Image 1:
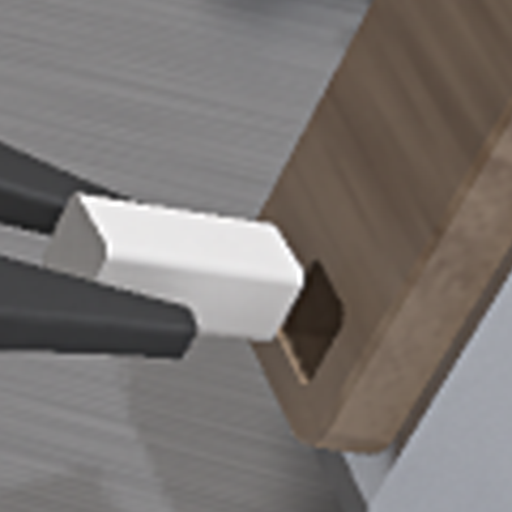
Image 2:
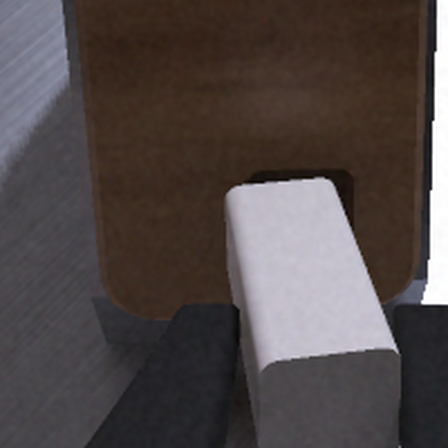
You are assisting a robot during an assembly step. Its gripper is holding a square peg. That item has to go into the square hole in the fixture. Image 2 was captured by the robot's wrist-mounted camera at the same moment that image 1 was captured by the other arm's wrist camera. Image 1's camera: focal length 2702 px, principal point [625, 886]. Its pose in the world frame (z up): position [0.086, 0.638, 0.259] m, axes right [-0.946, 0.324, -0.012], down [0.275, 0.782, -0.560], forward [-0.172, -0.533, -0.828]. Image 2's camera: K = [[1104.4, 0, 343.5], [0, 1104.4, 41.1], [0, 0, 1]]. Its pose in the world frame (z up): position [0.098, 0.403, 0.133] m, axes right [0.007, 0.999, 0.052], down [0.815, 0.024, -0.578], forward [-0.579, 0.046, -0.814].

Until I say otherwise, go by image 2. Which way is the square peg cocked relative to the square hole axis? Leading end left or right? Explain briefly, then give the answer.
Leading end at [281, 230]
20 mm back along its center line: [317, 361]
If it were straight, that would be at [292, 364]
The difference has a component of 25.1 px right
At about 12.93 px/mm, that's 25.1 / 12.93 = 1.9 mm
Its back end leans asin(1.9 / 20) = 5° that way, so its leading end points left
Answer: left
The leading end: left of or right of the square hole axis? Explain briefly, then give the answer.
Leading end at [281, 230], square hole at [301, 220]
Gap along the axis ≈ 6.1 mm
Pushed straight in, it lands at [278, 198]
Its miss has a component of 20.3 px left
Scale that way ≈ 10.04 px/mm
Offset = 20.3 / 10.04 = 2.0 mm
Answer: left
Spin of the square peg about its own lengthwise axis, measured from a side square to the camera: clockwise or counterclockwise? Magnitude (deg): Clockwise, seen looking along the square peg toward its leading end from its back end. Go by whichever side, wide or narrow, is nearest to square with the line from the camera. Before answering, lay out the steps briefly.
Across its leading end, its midline runs from [226, 236] to [335, 225]
Square to the camera, that would run from [227, 246] to [334, 215]
So it's rolled about 12° clockwise
Answer: clockwise, 12°
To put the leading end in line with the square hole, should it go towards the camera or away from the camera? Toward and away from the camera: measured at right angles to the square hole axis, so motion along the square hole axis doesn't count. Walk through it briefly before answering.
Image 2: leading end at [281, 230], square hole at [301, 220]
Image 1: leading end at [269, 283], square hole at [310, 321]
Let g be the gap along the axis, d the offset away from image 2's camera, and s the offset to the right in image 2
s ≈ -2.0 mm
In image 2 it looks 0.7 mm out along the axis: 0.51 g + 0.86 d + 0.02 s = 0.7
In image 1 it looks 5.4 mm out along the axis: 0.85 g + 0.27 d - 0.45 s = 5.4
Solving: g = 6.2 mm, d = -2.8 mm
Answer: away
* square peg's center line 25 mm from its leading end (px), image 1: [83, 257]
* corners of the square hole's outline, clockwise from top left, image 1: [314, 256], [345, 316], [305, 386], [276, 326]
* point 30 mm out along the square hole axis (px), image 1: [81, 276]
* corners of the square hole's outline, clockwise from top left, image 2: [245, 175], [354, 170], [354, 263], [249, 269]
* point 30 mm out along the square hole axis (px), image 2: [324, 423]
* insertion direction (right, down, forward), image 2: [-0.09, -0.36, 0.93]
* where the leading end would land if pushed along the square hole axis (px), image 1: [313, 292]
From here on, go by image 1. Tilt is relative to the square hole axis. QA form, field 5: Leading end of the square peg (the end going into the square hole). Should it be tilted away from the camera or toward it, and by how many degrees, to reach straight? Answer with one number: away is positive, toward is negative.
-5°
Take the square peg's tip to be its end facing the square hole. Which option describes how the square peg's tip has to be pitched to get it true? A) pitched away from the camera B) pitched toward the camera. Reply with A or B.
B
